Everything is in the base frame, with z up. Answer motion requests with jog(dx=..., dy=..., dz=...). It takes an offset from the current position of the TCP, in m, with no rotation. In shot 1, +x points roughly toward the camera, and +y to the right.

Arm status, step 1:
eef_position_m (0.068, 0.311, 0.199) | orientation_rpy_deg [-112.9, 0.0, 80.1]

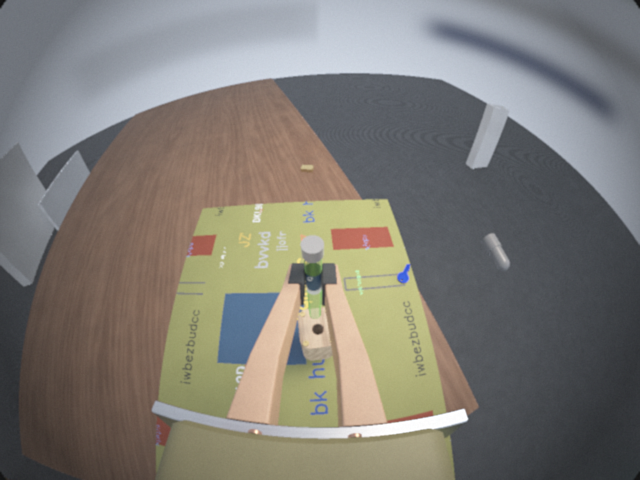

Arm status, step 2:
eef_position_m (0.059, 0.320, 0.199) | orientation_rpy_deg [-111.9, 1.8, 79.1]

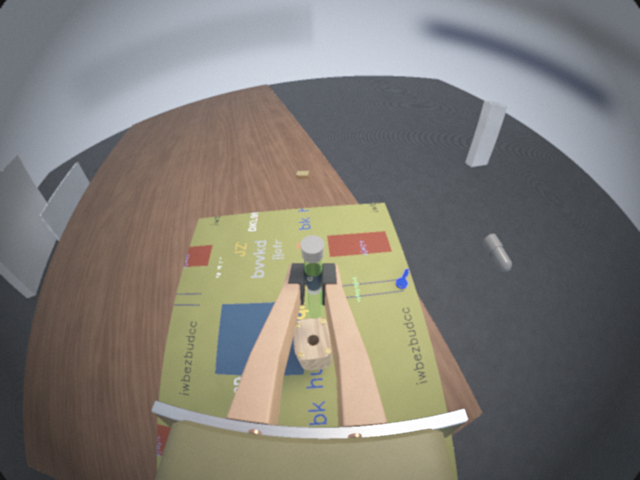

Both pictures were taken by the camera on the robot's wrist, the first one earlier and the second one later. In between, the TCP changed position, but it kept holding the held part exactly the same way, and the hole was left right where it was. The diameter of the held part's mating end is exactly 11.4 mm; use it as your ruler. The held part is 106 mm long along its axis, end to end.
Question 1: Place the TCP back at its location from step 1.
jog(dx=0.009, dy=-0.009, dz=0.000)
